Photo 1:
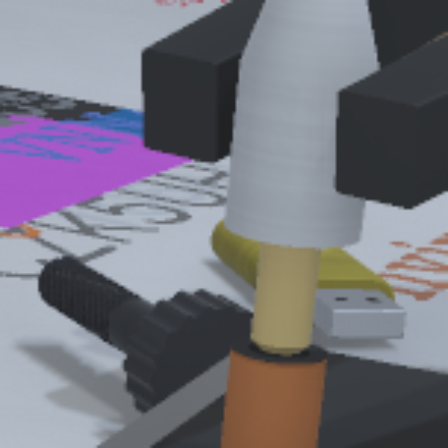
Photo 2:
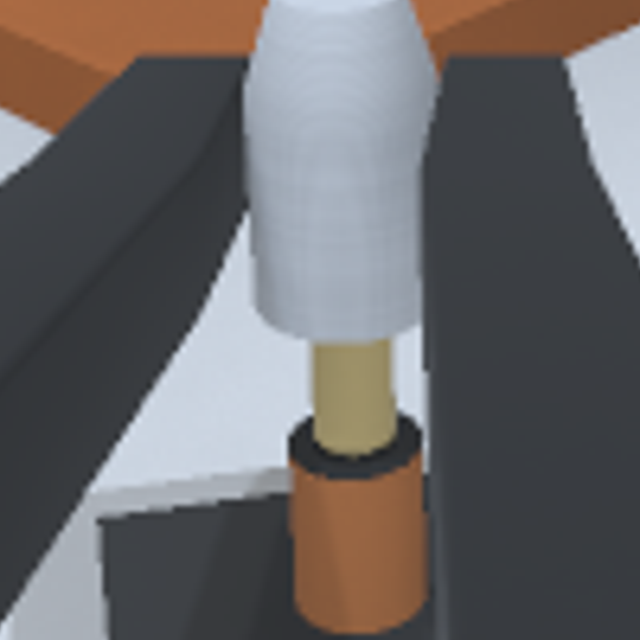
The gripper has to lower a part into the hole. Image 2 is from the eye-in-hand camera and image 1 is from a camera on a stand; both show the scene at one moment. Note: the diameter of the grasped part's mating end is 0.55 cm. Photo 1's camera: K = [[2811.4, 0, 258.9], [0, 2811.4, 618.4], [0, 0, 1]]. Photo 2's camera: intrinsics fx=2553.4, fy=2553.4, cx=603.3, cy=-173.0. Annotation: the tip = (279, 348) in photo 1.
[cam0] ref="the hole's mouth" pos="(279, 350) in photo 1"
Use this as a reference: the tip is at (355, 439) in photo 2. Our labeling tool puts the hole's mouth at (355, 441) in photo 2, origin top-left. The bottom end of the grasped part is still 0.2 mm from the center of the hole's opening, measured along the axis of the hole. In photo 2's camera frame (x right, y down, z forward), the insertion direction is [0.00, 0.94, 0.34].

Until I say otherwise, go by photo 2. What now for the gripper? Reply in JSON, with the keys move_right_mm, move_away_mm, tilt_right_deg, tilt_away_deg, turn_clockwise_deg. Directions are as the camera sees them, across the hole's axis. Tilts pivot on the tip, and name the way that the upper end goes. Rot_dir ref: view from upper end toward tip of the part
{"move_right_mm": 0.0, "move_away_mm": 0.0, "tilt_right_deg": 0, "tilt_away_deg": 0, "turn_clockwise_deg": 0}
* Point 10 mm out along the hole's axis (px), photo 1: (291, 243)
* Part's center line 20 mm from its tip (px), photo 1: (303, 131)
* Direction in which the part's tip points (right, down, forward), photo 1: [-0.10, 0.93, 0.35]
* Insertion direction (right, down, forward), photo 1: [-0.10, 0.93, 0.35]
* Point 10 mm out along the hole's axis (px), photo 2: (350, 309)
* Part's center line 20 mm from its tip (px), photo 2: (344, 169)
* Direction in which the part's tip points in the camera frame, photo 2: [0.00, 0.94, 0.33]
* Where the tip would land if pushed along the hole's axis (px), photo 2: (355, 441)
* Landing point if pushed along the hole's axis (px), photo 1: (279, 350)
